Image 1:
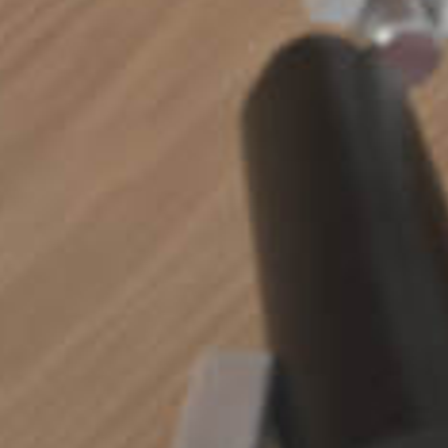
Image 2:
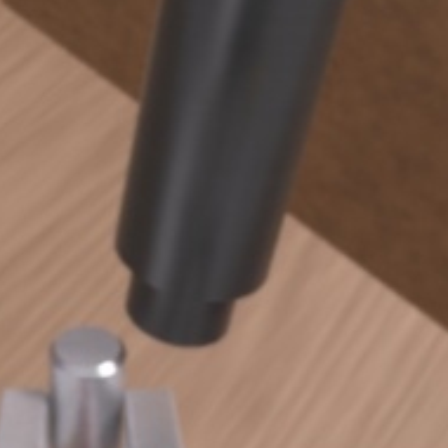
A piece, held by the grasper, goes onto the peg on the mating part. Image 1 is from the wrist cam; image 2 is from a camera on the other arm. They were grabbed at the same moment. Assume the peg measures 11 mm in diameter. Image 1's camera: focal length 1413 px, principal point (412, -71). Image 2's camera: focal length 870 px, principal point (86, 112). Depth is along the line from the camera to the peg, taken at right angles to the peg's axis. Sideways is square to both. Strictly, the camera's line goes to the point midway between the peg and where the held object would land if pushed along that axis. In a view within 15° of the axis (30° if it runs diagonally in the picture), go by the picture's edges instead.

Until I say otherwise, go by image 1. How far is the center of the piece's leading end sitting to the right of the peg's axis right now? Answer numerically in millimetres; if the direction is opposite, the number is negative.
-12

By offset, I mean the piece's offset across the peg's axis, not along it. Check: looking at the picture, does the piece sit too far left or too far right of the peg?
Too far left

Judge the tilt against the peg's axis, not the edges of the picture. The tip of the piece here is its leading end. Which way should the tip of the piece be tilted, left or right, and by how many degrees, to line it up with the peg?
Left, 4.2 degrees

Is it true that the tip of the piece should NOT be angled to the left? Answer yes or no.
no

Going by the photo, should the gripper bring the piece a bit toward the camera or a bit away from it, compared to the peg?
A bit away from the camera, 5 mm.

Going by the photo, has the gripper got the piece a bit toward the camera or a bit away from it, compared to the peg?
A bit toward the camera, 5 mm.

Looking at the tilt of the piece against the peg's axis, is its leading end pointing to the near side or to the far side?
Far side

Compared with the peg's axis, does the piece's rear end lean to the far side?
No
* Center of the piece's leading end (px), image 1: (317, 85)
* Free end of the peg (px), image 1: (407, 60)
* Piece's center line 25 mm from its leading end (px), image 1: (342, 186)
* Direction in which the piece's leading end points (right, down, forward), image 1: [-0.17, -0.35, 0.92]
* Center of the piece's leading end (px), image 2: (176, 313)
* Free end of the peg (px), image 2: (87, 345)
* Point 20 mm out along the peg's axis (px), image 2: (90, 220)
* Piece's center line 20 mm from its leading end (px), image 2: (205, 192)
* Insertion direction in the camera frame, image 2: [-0.02, 0.92, 0.39]
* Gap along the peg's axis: 3 mm
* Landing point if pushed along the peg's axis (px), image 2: (175, 332)
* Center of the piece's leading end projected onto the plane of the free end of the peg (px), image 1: (311, 72)
